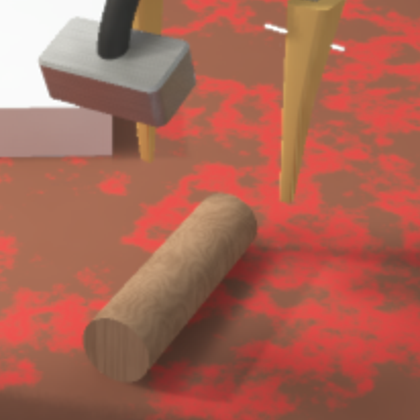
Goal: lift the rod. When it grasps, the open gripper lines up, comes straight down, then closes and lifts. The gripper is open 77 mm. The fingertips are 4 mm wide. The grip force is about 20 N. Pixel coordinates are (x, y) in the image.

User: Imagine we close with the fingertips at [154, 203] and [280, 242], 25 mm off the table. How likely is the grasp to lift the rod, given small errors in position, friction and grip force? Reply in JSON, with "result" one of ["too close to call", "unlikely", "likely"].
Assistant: {"result": "too close to call"}
